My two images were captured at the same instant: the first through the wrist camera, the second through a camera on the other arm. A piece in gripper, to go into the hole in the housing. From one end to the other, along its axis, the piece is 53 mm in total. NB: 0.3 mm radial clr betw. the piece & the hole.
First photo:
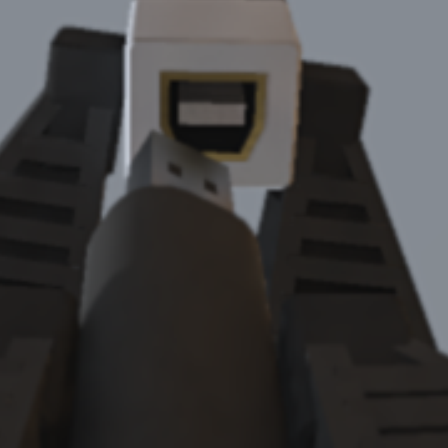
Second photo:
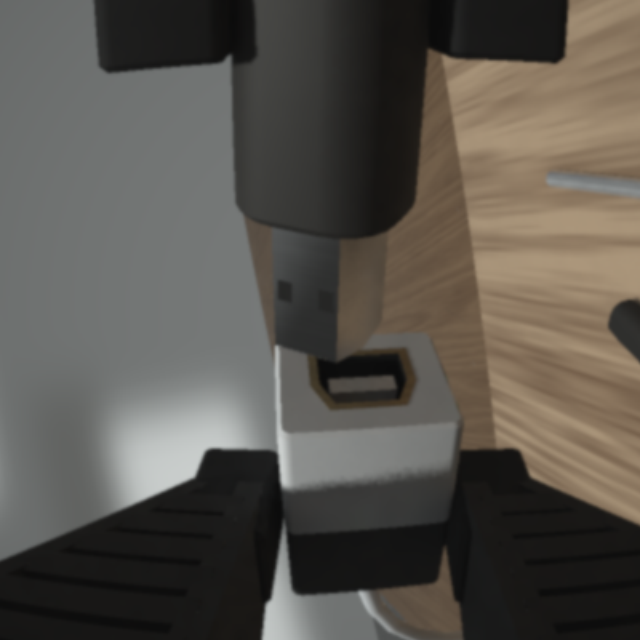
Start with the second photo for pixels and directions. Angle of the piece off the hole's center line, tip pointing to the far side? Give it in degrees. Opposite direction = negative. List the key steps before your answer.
If it were straight, the piece would be seen about 58° from end-on
It's seen about 56° from end-on
Its rear end leans 58 - 56 = 2° to the near side, so its tip points to the far side
Answer: 2

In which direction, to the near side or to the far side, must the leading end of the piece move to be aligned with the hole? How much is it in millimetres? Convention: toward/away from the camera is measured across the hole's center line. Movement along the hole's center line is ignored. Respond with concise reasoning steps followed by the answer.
The second photo: tip at [323, 333], hole at [362, 377]
The first photo: tip at [170, 176], hole at [211, 117]
Let g be the gap along the axis, d the offset away from the second photo's camera, and s the offset to the right in the second photo
s ≈ -3.6 mm
In the second photo it looks 3.7 mm out along the axis: 0.81 g + 0.58 d + 0.02 s = 3.7
In the first photo it looks 5.2 mm out along the axis: 0.42 g - 0.89 d + 0.18 s = 5.2
Solving: g = 7.0 mm, d = -3.3 mm
Answer: far side, 3.3 mm

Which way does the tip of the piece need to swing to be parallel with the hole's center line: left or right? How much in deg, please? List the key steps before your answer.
Tip at [323, 333]
20 mm back along its center line: [328, 104]
If it were straight, that would be at [322, 101]
The difference has a component of 6.6 px right
At about 13.67 px/mm, that's 6.6 / 13.67 = 0.5 mm
Its rear end leans asin(0.5 / 20) = 1° that way, so its tip points left
Answer: right, 1°

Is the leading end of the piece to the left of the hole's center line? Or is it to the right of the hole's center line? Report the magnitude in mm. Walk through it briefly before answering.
Tip at [323, 333], hole at [362, 377]
Gap along the axis ≈ 7.0 mm
Pushed straight in, it lands at [324, 397]
Its miss has a component of 37.7 px left
Scale that way ≈ 10.59 px/mm
Offset = 37.7 / 10.59 = 3.6 mm
Answer: left, 3.6 mm

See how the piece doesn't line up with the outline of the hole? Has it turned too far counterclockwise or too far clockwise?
clockwise

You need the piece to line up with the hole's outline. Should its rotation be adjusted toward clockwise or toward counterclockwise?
It should be adjusted toward counterclockwise.
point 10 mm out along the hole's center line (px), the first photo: [215, 165]
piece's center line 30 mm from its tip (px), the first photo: [177, 402]
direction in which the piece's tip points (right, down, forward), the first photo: [-0.05, -0.37, 0.93]
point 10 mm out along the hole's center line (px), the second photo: [364, 285]
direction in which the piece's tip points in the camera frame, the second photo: [-0.05, 0.85, 0.52]
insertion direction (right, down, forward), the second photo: [-0.02, 0.87, 0.49]
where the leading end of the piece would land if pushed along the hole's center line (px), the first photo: [171, 143]
